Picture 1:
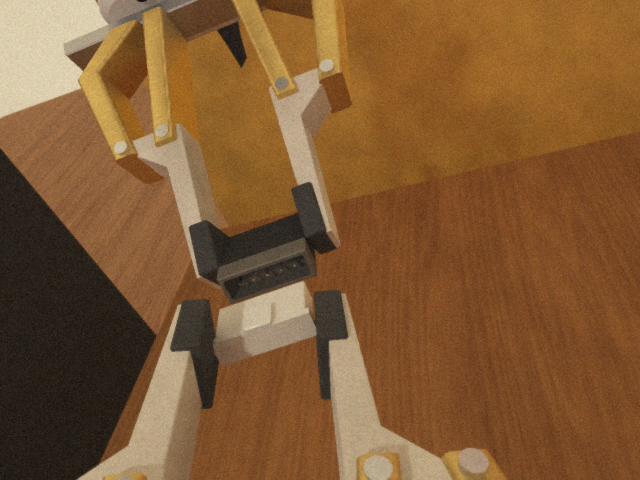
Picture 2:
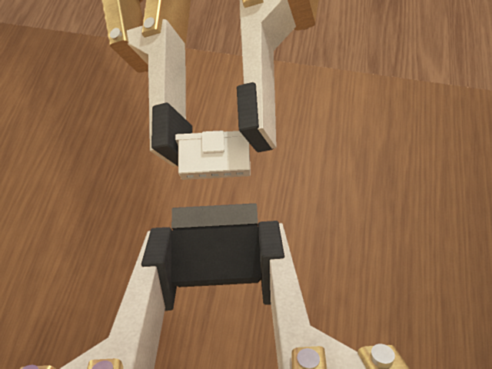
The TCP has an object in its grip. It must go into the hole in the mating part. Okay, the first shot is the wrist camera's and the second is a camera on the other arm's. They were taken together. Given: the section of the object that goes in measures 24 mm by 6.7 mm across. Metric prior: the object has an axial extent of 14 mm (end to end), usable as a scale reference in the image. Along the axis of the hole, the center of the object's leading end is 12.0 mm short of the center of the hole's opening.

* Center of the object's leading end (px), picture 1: (265, 304)
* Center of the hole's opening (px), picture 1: (267, 278)
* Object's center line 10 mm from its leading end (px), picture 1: (264, 328)
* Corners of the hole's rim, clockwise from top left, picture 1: (222, 282), (302, 254), (311, 273), (232, 300)
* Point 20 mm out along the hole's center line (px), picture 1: (265, 323)
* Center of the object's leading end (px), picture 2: (215, 174)
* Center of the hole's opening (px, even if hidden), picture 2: (215, 209)
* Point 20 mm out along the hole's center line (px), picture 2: (214, 152)
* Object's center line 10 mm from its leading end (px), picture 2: (214, 147)
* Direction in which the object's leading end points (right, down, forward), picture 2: [0.05, 0.94, -0.32]
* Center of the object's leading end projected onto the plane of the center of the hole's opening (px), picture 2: (216, 209)
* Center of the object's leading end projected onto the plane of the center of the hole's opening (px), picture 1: (266, 278)

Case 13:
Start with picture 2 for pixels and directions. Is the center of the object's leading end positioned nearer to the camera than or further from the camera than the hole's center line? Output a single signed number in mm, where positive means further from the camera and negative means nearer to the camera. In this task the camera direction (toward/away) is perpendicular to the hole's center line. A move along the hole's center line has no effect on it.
0

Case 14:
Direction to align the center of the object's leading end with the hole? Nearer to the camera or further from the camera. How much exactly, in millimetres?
0 mm

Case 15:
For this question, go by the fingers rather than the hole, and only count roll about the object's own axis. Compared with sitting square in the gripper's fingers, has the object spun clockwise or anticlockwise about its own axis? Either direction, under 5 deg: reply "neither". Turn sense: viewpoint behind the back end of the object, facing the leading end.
Anticlockwise
